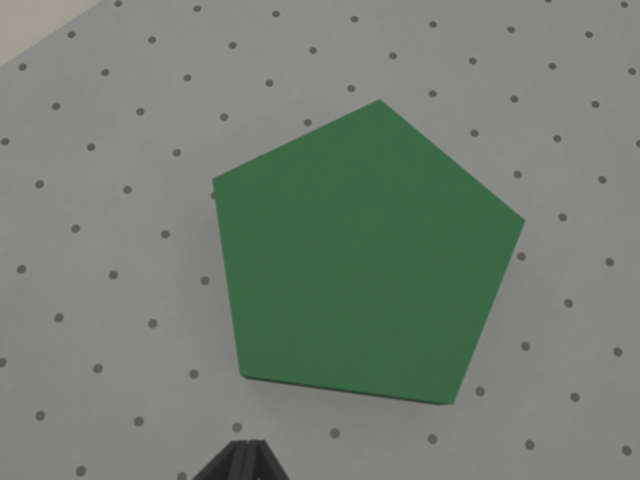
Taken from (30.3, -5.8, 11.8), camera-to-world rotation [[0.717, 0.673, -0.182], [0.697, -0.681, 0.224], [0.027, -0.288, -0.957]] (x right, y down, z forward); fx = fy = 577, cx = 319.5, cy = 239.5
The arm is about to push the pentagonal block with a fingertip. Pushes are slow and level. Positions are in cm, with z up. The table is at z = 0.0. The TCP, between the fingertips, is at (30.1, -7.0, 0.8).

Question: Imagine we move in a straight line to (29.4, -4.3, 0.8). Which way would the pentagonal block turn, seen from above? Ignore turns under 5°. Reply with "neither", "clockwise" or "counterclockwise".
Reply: neither

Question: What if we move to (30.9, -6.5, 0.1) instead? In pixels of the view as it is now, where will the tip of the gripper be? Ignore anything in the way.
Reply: (298, 465)
